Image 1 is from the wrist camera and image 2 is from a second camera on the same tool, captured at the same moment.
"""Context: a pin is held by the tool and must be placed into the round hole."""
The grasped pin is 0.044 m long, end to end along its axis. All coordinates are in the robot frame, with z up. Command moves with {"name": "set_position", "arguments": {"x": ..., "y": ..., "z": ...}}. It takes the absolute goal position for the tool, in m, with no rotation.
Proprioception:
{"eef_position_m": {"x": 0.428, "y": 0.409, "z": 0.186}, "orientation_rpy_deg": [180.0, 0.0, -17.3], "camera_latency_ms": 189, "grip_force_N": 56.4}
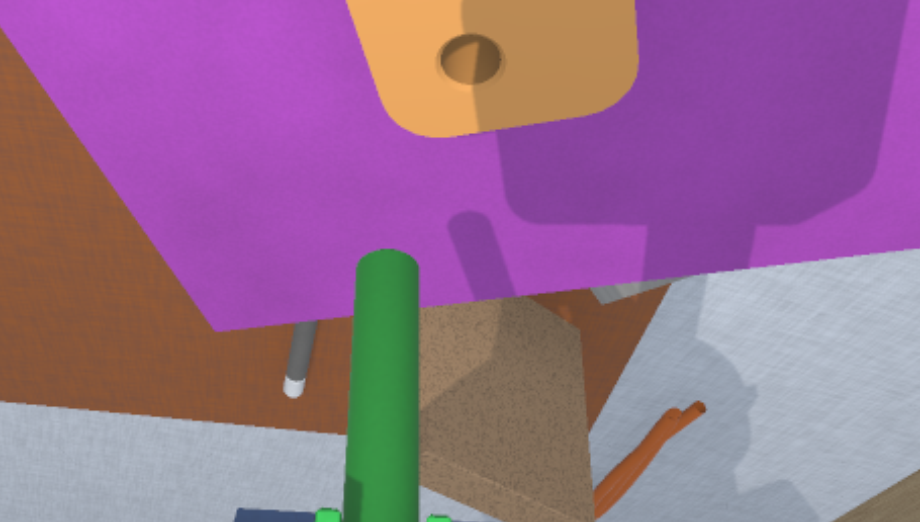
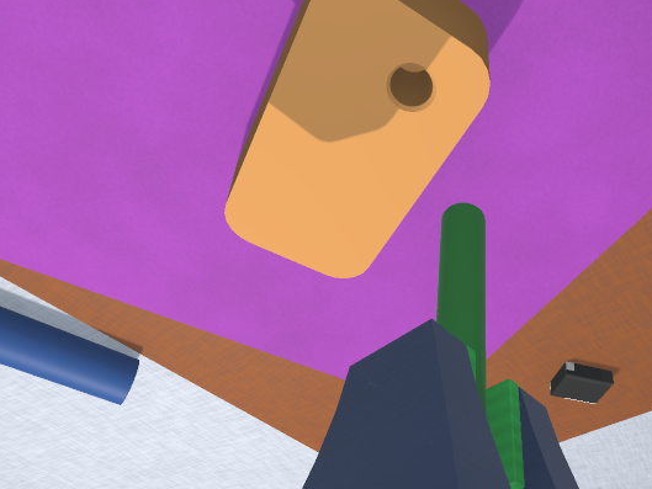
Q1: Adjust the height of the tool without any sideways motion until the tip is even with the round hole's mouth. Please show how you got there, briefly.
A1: Now at {"x": 0.428, "y": 0.409, "z": 0.186}
Move by {"x": 0.000, "y": 0.000, "z": -0.032}
x: 0.428 + 0.000 = 0.428
y: 0.409 + 0.000 = 0.409
z: 0.186 - 0.032 = 0.154
Answer: {"name": "set_position", "arguments": {"x": 0.428, "y": 0.409, "z": 0.154}}
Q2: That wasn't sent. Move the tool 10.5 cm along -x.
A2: {"name": "set_position", "arguments": {"x": 0.323, "y": 0.409, "z": 0.186}}
